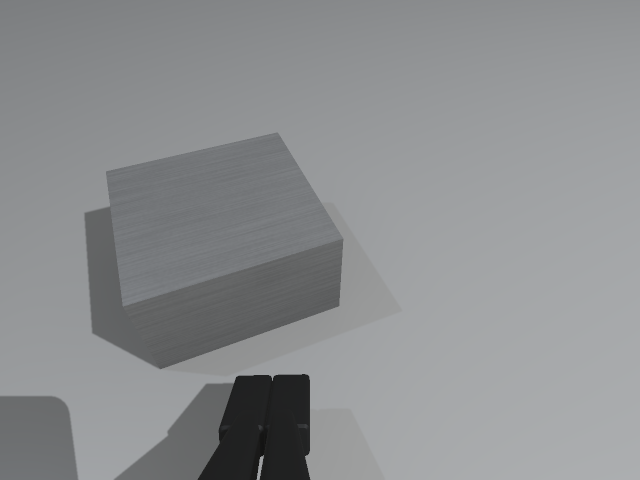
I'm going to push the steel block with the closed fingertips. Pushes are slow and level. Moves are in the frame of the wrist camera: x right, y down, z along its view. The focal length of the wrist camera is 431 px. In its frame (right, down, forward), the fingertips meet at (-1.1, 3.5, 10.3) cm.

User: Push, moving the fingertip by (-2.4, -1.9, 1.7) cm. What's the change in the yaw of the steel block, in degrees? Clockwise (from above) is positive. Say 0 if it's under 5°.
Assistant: 17
